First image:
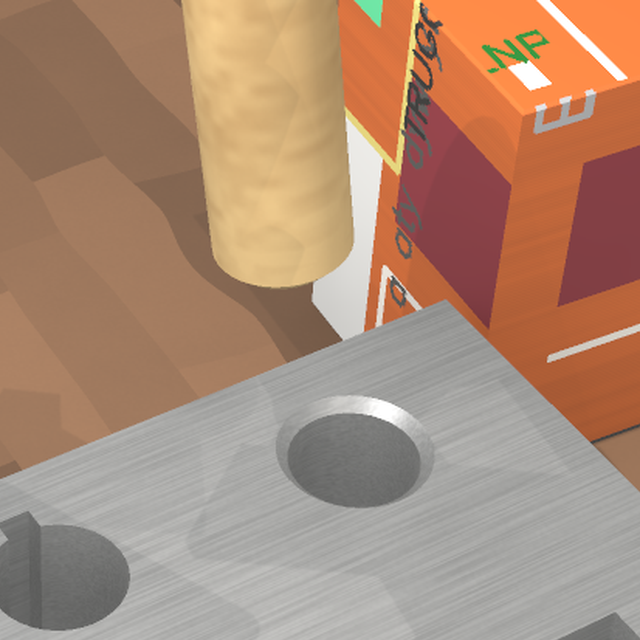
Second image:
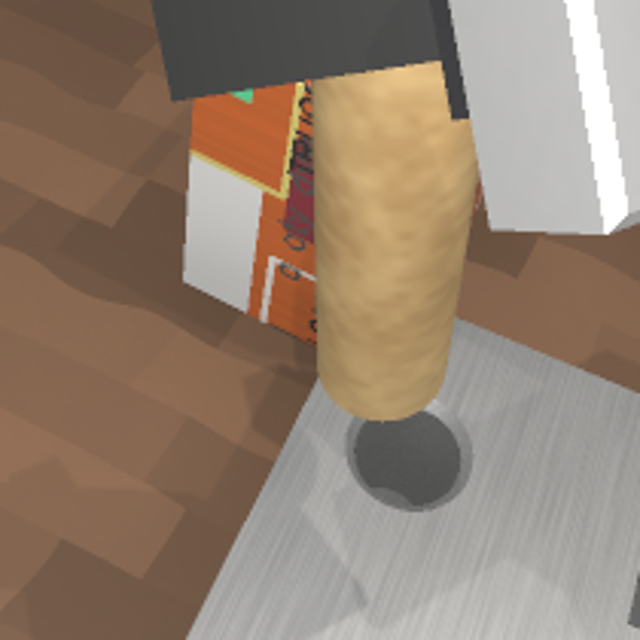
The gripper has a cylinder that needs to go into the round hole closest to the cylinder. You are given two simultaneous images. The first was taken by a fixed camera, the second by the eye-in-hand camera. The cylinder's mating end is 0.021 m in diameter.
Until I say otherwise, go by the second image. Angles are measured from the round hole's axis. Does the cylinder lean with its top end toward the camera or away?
toward
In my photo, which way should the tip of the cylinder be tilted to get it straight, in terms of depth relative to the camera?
Toward the camera
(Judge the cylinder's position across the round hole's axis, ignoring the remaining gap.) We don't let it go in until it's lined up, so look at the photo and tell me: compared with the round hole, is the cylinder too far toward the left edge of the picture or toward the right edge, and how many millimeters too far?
Toward the left edge, 9.5 mm
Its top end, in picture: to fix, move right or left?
right
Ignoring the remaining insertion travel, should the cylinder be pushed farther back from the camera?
Yes.
